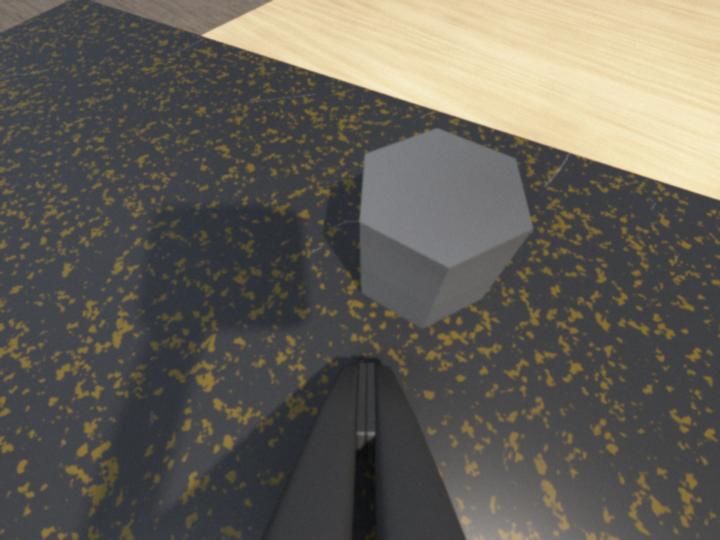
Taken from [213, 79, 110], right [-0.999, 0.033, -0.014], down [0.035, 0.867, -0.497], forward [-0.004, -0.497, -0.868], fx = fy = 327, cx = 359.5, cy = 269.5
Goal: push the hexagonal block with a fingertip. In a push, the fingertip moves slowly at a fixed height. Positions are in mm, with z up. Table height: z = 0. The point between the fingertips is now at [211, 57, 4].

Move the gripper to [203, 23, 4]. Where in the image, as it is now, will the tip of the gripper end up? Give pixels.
[385, 278]

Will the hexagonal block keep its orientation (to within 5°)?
No.

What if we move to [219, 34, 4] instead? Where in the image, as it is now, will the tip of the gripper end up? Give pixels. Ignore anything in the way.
[341, 308]
